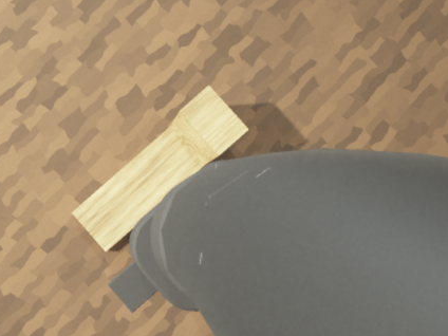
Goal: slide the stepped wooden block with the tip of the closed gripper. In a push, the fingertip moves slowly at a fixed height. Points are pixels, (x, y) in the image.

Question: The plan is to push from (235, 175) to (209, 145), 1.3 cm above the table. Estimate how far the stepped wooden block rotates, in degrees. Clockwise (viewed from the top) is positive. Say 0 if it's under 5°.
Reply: -14
